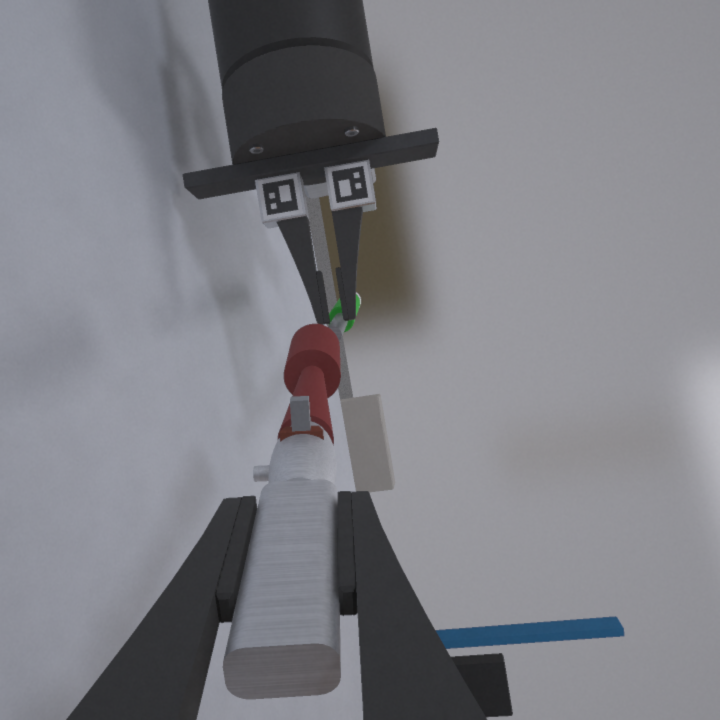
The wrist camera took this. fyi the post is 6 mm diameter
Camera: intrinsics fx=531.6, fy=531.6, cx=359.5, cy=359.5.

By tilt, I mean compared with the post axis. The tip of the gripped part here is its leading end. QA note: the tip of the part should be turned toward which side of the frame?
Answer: Right
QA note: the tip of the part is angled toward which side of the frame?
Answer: Left
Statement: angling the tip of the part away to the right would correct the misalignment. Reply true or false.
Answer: true
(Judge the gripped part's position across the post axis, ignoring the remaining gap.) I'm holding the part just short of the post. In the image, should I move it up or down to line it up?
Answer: down
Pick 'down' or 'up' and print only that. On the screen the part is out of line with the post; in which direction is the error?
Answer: up
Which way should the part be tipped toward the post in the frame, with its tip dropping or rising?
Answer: dropping
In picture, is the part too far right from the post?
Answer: No
